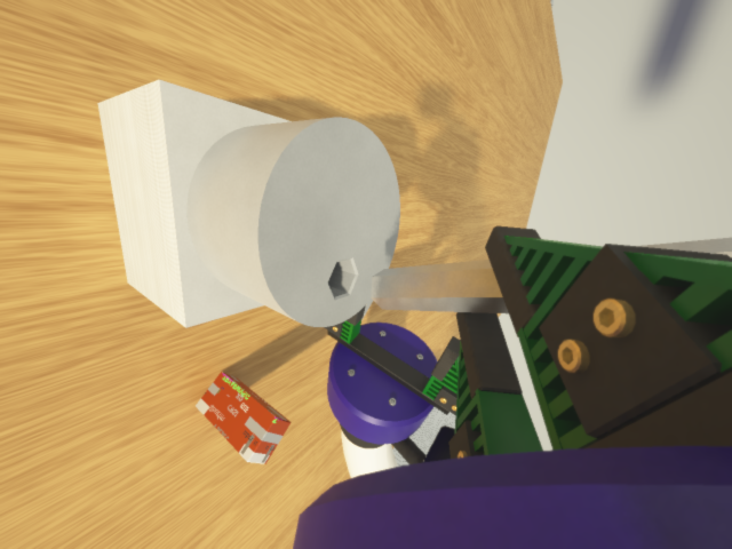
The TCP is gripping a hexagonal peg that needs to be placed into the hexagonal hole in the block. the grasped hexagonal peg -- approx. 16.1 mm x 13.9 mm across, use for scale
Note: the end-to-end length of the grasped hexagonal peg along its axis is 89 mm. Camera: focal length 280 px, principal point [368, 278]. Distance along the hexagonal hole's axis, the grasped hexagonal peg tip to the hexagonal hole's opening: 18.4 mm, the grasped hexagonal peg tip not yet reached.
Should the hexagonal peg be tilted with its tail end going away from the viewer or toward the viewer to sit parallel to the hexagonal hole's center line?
Away
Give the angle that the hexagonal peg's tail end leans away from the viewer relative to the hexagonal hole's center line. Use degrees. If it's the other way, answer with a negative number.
-11
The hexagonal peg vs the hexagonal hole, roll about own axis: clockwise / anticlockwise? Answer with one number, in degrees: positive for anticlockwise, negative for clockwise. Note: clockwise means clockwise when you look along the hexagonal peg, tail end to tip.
12
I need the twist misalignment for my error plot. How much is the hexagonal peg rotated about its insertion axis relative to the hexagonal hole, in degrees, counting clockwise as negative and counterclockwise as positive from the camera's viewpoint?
12°
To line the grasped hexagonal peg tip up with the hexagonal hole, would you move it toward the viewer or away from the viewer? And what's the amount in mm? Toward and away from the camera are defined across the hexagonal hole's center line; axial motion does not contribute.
Toward, 2 mm
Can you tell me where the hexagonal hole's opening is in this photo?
[344, 278]
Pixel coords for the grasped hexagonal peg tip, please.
[383, 289]
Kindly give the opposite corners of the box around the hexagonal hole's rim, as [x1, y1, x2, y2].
[330, 260, 356, 297]
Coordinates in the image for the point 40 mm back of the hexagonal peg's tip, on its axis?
[487, 286]
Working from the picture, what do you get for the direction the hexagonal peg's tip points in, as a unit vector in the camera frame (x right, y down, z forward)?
[-0.74, 0.05, 0.67]
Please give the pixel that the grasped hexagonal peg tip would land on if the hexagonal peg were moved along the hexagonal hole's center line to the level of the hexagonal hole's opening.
[347, 277]
